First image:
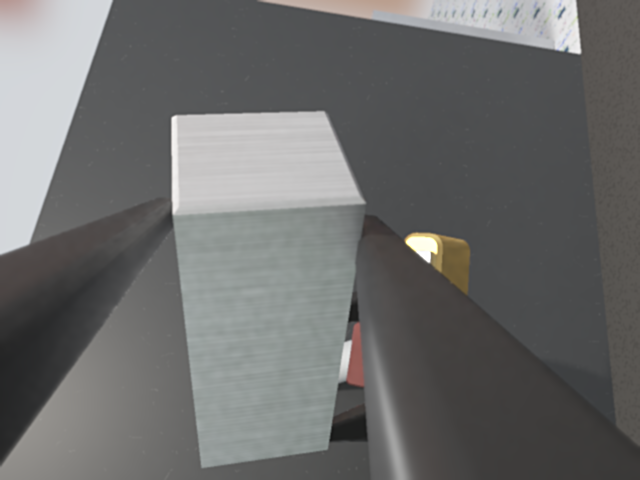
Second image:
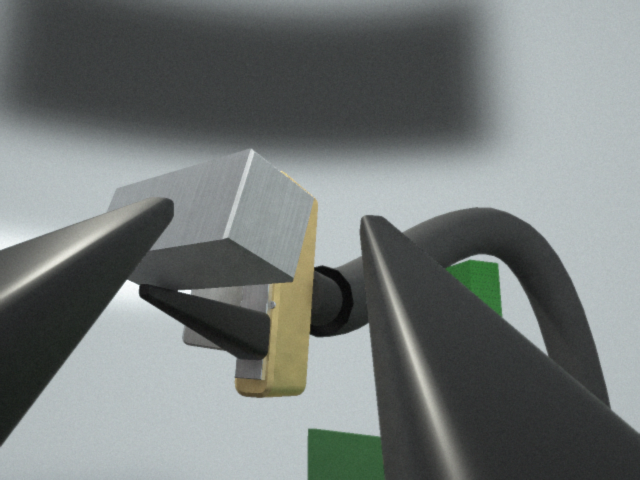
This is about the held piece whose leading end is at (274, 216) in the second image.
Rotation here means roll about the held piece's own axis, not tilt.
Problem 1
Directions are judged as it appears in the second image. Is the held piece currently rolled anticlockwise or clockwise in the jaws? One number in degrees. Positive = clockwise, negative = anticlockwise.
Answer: +14
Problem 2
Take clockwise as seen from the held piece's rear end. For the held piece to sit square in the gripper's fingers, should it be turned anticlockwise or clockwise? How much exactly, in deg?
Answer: clockwise, 14 degrees
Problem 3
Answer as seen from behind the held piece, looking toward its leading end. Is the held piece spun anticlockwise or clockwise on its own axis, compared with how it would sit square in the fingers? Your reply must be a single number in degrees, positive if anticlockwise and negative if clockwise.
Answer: +14
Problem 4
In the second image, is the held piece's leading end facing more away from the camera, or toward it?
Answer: toward
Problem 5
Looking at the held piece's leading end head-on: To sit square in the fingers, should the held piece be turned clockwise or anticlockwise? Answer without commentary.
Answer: anticlockwise
